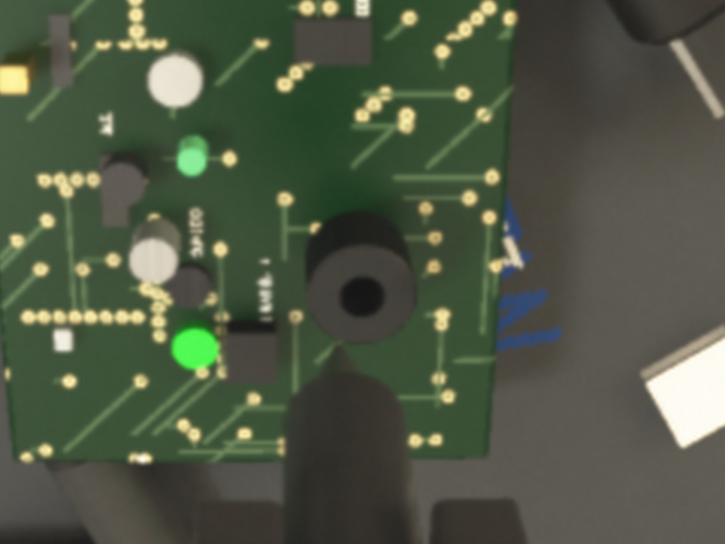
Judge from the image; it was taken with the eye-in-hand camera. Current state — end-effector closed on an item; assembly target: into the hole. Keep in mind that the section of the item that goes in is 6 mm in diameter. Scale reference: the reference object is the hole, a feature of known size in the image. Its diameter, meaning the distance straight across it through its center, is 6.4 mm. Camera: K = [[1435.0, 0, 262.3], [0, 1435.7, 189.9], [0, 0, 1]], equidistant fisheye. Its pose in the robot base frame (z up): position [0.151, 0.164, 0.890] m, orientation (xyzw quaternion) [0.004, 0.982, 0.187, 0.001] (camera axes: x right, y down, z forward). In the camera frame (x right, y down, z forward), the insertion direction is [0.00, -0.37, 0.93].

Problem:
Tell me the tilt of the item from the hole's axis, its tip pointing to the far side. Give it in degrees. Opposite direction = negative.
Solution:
-2
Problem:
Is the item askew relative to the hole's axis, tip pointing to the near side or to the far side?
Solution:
Near side
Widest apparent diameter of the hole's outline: 46 px
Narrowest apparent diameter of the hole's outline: 41 px
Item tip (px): (337, 345)
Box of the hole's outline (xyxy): [339, 276, 385, 317]
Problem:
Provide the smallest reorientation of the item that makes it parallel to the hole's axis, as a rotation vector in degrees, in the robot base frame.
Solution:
[2, 0, 0]
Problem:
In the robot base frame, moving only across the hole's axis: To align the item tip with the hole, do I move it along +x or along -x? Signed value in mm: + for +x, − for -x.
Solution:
-4.0
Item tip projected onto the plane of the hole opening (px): (333, 305)
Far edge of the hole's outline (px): (364, 317)
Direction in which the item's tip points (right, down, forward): [0.01, -0.40, 0.92]
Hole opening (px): (362, 297)
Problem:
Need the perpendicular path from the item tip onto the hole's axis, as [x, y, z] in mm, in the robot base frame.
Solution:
[-4.0, -1.3, 0.0]
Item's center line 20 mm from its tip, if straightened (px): (345, 423)
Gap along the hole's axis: 12.0 mm
